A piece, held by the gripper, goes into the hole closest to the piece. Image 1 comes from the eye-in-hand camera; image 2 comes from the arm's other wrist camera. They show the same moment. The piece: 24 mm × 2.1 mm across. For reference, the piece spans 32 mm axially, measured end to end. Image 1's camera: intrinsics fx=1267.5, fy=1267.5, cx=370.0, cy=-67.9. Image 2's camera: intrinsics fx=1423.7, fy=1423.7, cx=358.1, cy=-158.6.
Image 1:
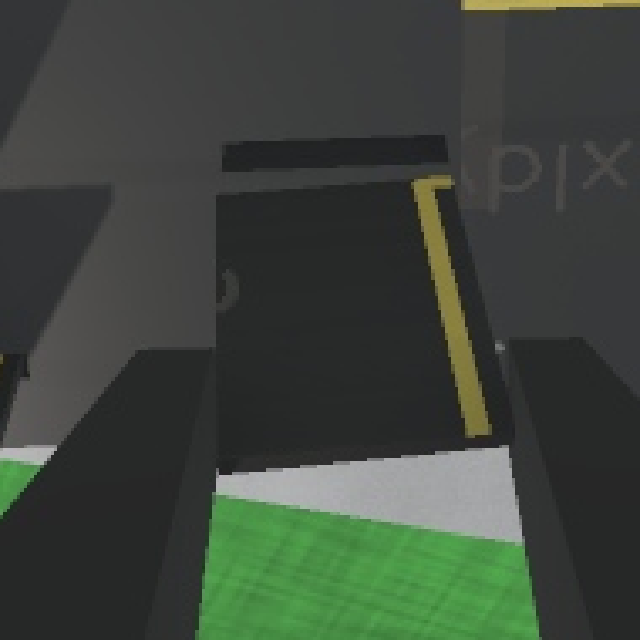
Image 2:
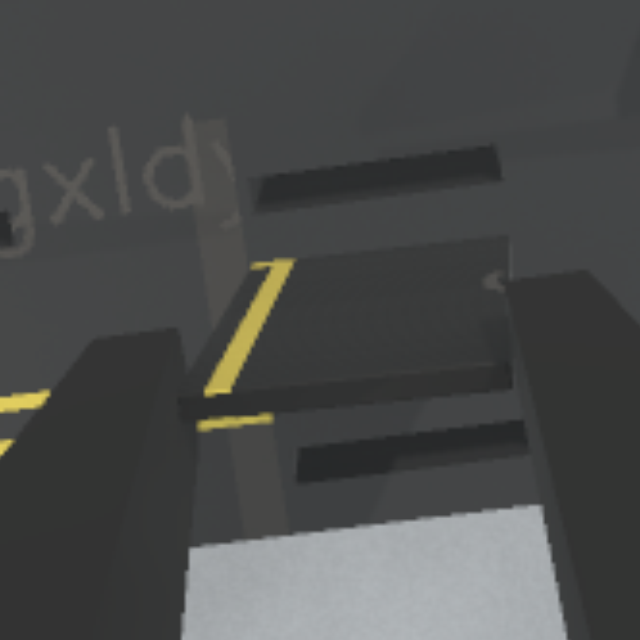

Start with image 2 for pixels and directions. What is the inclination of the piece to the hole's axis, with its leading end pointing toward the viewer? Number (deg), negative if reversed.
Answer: -3
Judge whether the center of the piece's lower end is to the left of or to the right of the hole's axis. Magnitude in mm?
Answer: right, 1.0 mm
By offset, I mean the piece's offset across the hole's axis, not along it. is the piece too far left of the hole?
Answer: no
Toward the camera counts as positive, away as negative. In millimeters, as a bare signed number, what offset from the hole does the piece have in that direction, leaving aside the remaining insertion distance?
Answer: -3.6
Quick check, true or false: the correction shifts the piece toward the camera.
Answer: True
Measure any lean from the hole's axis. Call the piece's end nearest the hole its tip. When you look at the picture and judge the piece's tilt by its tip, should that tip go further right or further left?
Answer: The tip should go further left.
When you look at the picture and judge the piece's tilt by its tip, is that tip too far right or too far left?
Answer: The tip is too far right.
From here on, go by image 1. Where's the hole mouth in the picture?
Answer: (335, 153)
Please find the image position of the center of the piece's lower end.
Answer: (334, 192)
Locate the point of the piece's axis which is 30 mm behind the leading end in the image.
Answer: (366, 432)
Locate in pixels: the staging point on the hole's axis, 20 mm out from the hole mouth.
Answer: (339, 269)
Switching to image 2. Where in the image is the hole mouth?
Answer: (374, 179)
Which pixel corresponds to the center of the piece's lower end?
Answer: (381, 259)
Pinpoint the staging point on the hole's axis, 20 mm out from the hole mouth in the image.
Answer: (370, 249)
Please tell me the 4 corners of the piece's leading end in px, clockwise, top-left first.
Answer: (253, 262), (508, 234), (511, 256), (256, 285)
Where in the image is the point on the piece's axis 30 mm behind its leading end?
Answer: (345, 382)
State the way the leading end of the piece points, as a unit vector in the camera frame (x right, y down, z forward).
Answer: [0.10, 0.00, 0.99]
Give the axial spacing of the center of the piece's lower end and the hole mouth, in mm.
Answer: 12.6 mm
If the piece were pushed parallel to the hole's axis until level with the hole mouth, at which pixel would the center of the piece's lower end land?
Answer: (383, 215)
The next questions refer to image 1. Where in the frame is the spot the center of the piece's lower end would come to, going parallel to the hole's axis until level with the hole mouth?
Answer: (331, 124)
